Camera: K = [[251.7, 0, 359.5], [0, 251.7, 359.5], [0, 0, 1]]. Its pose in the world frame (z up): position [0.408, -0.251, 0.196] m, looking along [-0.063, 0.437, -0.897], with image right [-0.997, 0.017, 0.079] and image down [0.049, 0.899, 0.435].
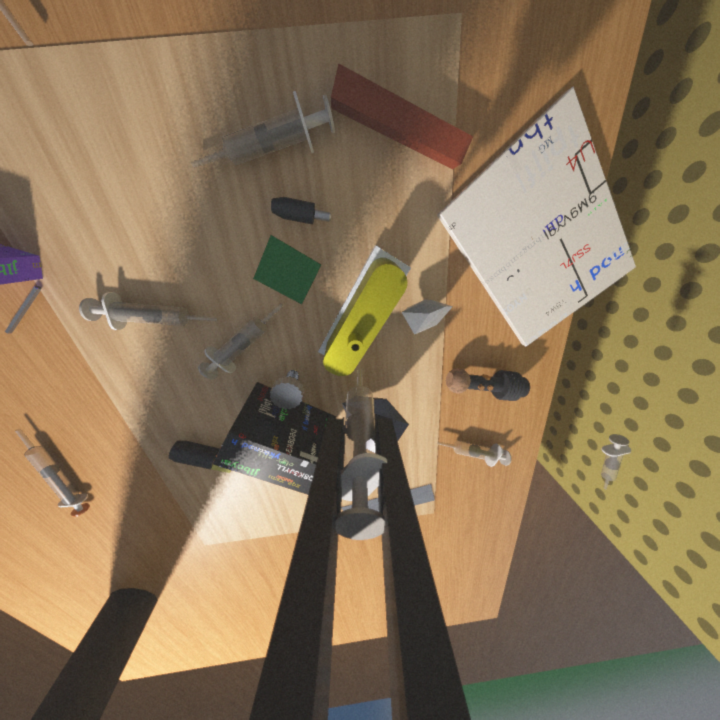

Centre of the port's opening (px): (355, 347)
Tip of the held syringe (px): (359, 370)
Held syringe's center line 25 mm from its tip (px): (359, 398)
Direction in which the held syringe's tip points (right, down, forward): [0.00, -0.52, 0.85]
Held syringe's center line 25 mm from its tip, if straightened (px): (361, 397)
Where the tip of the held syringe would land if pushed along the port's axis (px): (358, 350)
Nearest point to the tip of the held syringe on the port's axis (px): (356, 367)

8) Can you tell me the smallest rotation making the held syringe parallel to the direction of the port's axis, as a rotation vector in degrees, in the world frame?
[1, -2, 0]

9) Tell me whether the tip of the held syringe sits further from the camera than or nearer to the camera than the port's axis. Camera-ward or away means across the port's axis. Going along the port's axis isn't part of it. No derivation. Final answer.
Further

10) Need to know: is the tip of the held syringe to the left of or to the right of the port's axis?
Right

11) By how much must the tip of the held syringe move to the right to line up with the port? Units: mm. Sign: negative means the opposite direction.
-2.1

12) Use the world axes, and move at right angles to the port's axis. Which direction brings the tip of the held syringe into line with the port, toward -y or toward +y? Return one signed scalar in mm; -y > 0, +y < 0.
2.4

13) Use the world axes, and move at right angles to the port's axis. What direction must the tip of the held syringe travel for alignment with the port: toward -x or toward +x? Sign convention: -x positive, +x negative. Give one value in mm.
-2.2

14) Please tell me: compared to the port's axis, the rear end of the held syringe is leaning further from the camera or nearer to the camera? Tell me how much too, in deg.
1° further
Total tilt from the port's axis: 2°
